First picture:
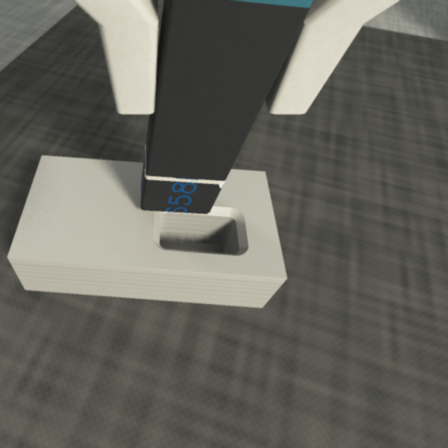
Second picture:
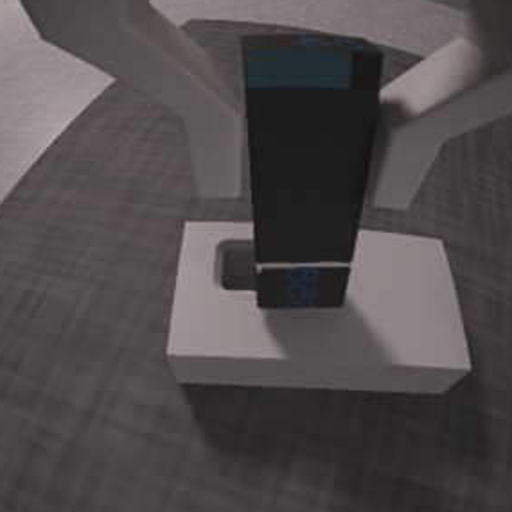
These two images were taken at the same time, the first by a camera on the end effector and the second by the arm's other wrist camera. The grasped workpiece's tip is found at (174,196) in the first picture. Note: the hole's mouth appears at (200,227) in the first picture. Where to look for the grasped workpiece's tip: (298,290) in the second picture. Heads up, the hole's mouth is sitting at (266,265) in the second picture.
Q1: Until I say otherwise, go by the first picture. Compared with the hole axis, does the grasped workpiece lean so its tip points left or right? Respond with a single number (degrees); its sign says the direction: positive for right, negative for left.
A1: -4
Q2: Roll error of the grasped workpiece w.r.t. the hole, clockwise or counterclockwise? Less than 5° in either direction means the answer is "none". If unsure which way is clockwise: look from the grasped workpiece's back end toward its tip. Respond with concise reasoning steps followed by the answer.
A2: Across its tip, its midline runs from (140,194) to (208,198)
Matched to the hole, that would run from (140,192) to (208,200)
So it's rolled about 3° counterclockwise
Answer: none
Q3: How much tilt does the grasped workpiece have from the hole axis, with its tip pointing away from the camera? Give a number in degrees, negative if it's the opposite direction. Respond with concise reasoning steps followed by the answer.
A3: If it were straight, the grasped workpiece would be seen about 46° from end-on
It's seen about 38° from end-on
Its back end leans 46 - 38 = 8° toward the camera, so its tip points away from the camera
Answer: +8
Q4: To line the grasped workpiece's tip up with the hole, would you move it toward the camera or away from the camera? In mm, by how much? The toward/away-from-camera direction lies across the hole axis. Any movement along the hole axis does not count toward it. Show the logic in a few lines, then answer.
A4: The first picture: tip at (174,196), hole at (200,227)
The second picture: tip at (298,290), hole at (266,265)
Let g be the gap along the axis, d the offset away from the first picture's camera, and s the offset to the right in the first picture
s ≈ -9.5 mm
In the first picture it looks 7.0 mm out along the axis: 0.67 g + 0.74 d + 0.05 s = 7.0
In the second picture it looks -5.6 mm out along the axis: 0.61 g - 0.78 d + 0.12 s = -5.6
Solving: g = 2.6 mm, d = 7.7 mm
Answer: 7.7 mm toward
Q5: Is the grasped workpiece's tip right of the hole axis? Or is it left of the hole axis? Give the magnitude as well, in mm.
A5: 9.5 mm left
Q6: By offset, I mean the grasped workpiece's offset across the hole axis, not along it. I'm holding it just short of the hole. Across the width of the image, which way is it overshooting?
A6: To the left.
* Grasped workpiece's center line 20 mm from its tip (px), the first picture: (189,146)
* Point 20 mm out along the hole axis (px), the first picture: (216,174)
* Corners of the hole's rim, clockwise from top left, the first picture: (161,207), (237,212), (242,250), (159,244)
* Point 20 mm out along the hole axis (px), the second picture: (269,212)
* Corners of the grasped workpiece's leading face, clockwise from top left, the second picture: (255,274), (336,273), (343,308), (256,309)
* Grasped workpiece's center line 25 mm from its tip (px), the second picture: (304,208)
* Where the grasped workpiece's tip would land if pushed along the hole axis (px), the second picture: (297,296)
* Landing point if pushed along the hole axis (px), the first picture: (173,202)
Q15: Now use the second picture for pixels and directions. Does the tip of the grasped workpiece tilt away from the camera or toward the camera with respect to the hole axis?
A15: Toward
